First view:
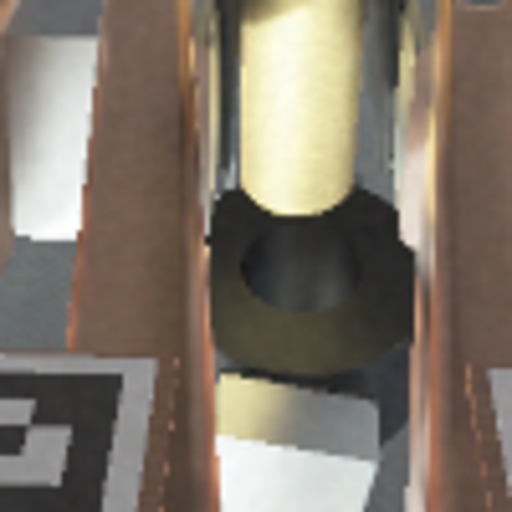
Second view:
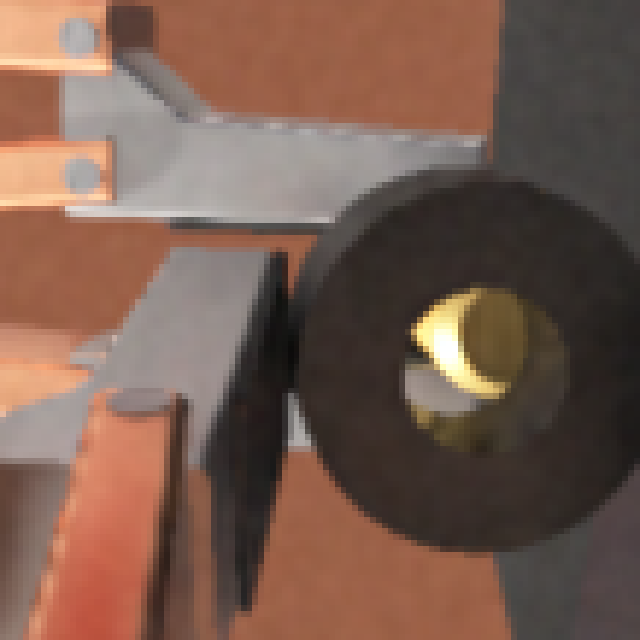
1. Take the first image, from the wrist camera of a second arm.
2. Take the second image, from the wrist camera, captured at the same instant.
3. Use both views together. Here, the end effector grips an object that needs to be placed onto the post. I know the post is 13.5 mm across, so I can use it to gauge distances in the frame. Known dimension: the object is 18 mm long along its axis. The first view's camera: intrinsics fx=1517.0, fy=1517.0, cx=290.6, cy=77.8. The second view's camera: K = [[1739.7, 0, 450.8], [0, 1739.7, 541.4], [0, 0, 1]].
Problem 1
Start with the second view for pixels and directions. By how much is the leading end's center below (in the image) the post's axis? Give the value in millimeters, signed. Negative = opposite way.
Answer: -1.0
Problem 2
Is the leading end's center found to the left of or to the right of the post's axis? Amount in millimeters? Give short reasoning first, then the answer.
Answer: Leading end at (453,339), post at (503,335)
Gap along the axis ≈ 7.4 mm
Pushed straight on, it lands at (441,327)
Its miss has a component of 62.7 px to the left
Scale that way ≈ 9.71 px/mm
Offset = 62.7 / 9.71 = 6.5 mm
Answer: Left, 6.5 mm
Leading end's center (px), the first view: (301,267)
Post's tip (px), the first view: (296,186)
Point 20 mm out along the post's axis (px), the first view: (291,297)
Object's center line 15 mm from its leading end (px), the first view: (297,348)
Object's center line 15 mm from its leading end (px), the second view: (480,367)
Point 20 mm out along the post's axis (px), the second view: (545,372)
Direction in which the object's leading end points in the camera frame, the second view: [-0.16, -0.28, 0.95]
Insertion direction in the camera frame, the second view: [-0.16, -0.28, 0.95]
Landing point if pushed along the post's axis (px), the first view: (303,224)
